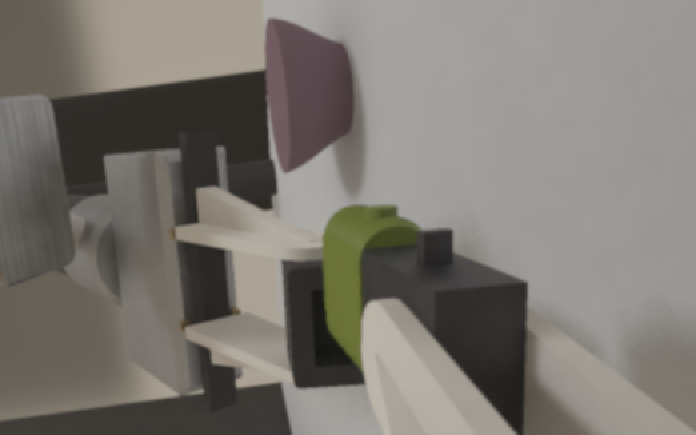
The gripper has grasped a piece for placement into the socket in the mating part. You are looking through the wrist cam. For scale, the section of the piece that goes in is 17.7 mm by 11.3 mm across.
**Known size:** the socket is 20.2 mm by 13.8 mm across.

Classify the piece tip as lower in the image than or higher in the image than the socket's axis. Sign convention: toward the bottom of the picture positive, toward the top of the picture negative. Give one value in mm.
-16.5
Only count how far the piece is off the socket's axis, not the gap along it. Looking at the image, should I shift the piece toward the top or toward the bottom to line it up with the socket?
Shift it toward the bottom of the image.
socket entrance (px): x=340, y=327
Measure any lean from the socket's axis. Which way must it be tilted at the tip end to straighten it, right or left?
right
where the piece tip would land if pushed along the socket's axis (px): x=341, y=262
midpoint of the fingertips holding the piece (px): x=418, y=328
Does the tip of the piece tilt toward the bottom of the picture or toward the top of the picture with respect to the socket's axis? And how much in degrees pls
0°
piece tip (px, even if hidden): x=346, y=269
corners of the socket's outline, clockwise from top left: x=311, y=290, x=367, y=286, x=369, y=363, x=315, y=367
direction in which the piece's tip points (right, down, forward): [-0.07, -0.23, 0.97]
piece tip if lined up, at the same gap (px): x=346, y=337
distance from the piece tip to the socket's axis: 16.5 mm
